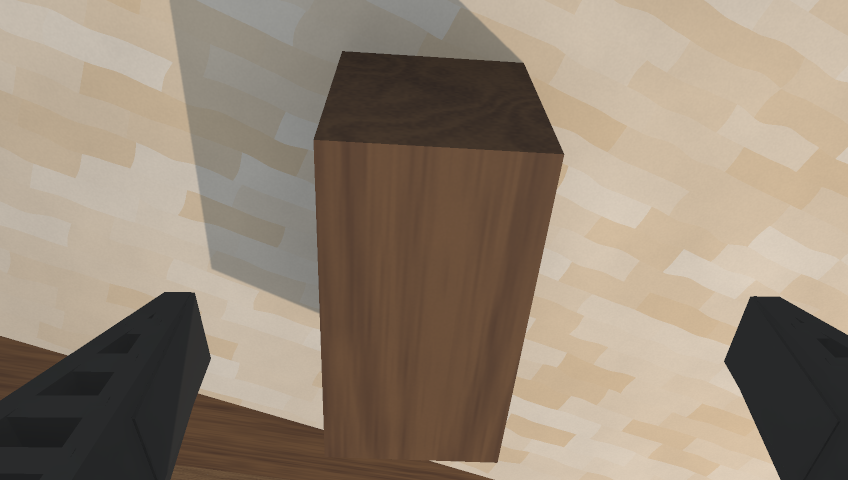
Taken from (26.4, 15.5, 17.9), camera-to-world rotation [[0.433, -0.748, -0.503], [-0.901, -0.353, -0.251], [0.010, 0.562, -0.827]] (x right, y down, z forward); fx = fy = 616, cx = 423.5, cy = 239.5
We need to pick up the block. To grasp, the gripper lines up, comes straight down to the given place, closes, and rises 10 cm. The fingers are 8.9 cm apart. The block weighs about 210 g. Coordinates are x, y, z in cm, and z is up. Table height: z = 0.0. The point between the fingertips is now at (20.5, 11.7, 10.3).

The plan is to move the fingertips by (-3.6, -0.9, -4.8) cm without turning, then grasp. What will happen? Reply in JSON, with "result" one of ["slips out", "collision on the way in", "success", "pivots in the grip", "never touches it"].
{"result": "success"}

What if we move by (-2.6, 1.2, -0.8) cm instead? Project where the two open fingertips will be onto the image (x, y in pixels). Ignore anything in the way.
(119, 369) and (580, 371)

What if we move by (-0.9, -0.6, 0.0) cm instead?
(226, 373) and (728, 375)
